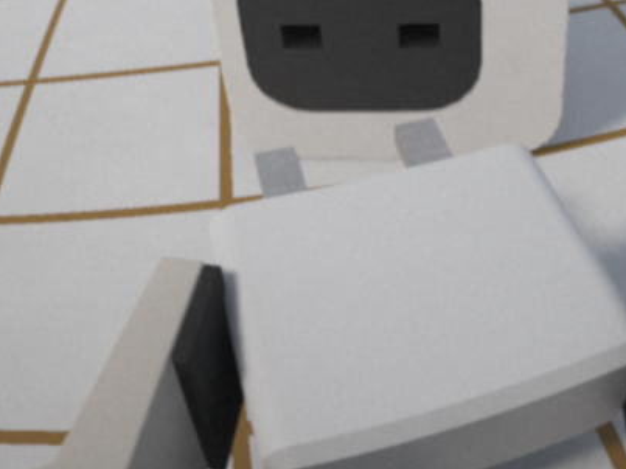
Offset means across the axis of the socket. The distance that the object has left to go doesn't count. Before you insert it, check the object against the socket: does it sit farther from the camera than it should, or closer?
Farther
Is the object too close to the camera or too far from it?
Too far
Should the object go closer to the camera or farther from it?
Closer
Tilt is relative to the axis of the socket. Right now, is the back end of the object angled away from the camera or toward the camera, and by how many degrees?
Away from the camera, 2 degrees
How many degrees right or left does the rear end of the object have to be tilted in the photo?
21° left.
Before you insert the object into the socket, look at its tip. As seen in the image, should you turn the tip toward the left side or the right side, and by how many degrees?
The right side, 21 degrees
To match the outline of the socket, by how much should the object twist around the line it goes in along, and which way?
Anticlockwise, 2°.
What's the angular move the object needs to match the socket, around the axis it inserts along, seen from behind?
2 degrees counterclockwise
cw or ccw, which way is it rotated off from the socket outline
cw
